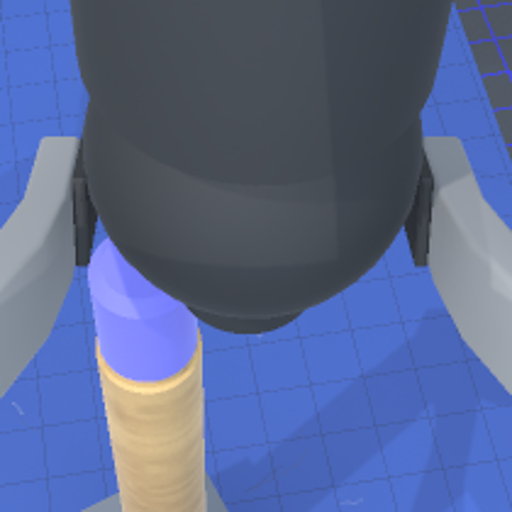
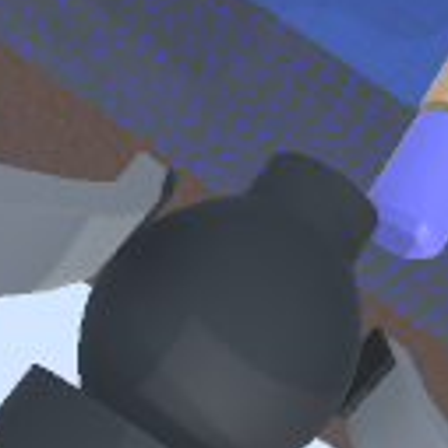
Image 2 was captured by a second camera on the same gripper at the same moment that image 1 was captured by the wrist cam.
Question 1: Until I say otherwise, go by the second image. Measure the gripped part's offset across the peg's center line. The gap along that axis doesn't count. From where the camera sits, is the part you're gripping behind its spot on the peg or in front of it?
In front
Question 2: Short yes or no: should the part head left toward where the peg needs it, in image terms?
No
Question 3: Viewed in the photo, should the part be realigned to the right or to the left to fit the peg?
Right
